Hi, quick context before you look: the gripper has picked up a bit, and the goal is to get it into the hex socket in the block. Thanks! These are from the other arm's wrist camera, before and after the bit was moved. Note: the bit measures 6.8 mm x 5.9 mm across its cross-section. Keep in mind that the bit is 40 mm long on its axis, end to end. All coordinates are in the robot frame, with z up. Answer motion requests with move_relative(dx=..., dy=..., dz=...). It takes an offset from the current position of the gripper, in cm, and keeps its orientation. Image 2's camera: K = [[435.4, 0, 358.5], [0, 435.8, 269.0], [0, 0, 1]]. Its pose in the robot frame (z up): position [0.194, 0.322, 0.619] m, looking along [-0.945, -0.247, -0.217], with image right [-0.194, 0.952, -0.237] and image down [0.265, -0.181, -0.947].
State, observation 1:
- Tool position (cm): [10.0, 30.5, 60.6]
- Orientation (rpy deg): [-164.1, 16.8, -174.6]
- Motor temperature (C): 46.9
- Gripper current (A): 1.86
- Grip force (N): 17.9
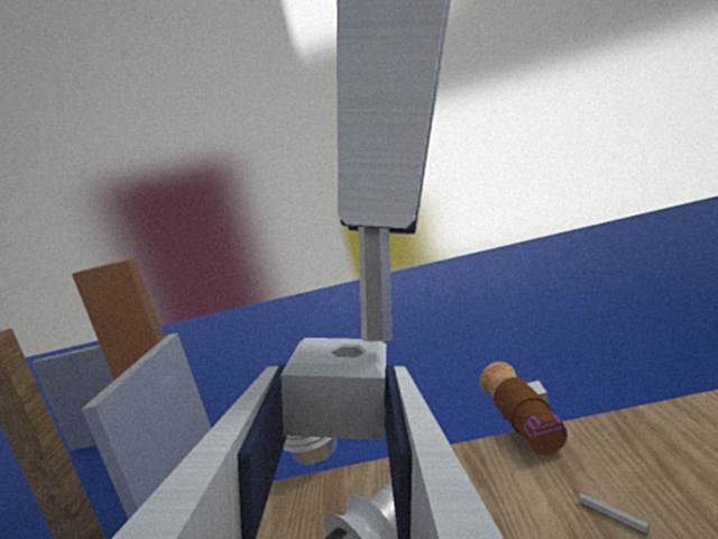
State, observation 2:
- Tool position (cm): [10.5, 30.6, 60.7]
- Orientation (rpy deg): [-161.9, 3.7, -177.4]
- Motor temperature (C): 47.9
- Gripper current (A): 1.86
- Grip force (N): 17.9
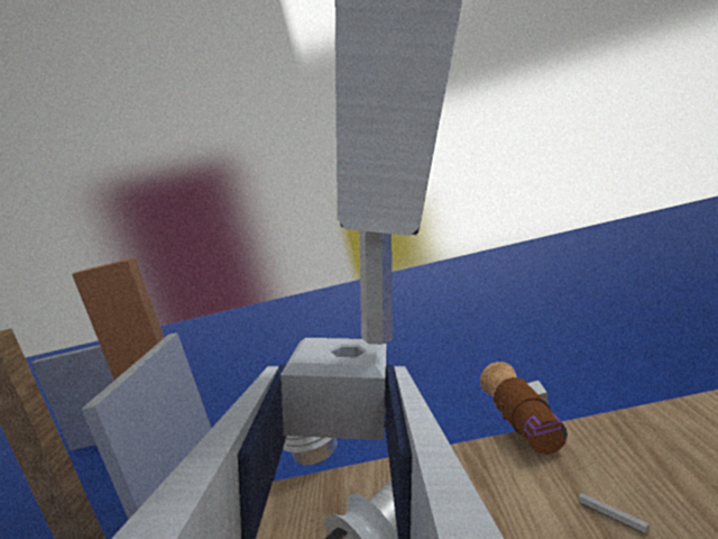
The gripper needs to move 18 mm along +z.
move_relative(dx=0.0, dy=0.0, dz=1.8)

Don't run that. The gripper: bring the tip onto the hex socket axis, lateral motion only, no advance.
move_relative(dx=-0.2, dy=-0.7, dz=0.1)
